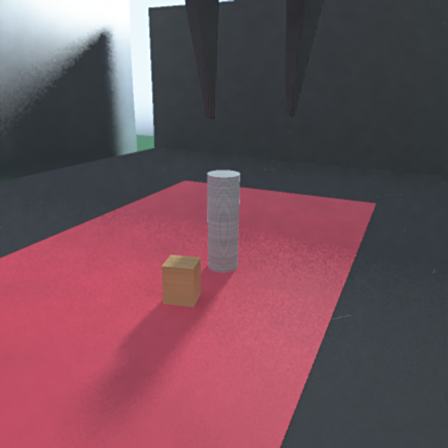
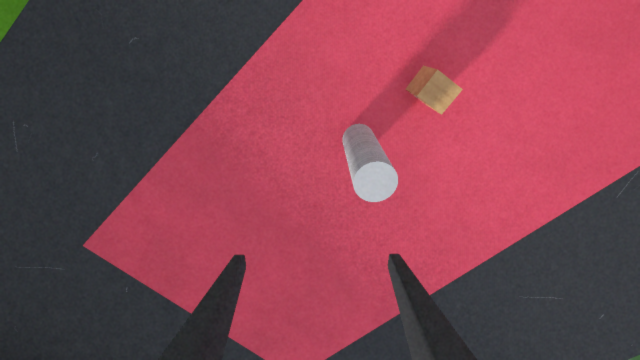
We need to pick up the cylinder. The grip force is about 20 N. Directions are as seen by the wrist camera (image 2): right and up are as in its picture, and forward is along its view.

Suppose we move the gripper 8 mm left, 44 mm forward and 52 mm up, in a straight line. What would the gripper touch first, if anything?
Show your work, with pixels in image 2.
Path of the gripper's tip: [317, 260] to [305, 158]
Height above the table: 122 mm to 60 mm
After 47 mm, a finger hits the cylinder at [371, 192].
Answer: The cylinder

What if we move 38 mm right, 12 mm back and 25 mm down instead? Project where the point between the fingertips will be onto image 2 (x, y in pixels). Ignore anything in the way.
[402, 323]

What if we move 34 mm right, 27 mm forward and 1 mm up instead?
[377, 246]

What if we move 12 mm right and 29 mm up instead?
[341, 201]

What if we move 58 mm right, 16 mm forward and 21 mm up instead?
[425, 213]
